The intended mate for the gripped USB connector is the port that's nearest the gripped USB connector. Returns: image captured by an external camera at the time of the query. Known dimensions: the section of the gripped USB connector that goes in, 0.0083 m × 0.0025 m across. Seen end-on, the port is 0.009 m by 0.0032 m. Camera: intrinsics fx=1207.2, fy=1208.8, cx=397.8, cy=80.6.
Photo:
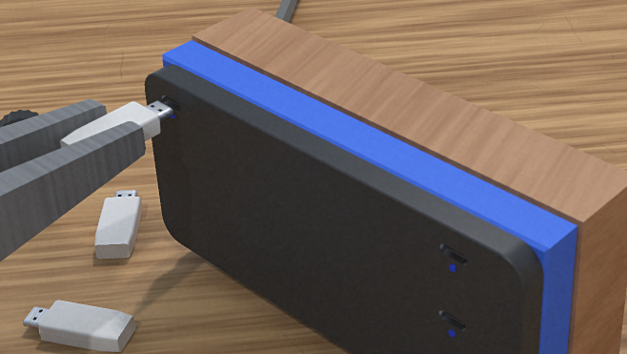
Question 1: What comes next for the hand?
It's lined up and straight, so guide it straight in.
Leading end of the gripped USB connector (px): (165, 107)
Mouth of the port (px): (171, 103)
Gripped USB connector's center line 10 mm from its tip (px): (139, 120)
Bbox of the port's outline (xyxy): [162, 95, 180, 111]
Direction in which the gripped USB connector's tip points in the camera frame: [0.66, -0.39, 0.64]
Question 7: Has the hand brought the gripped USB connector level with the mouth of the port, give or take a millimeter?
No
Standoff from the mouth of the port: 2.6 mm
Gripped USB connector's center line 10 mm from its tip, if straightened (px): (139, 120)
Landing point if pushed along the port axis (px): (172, 103)
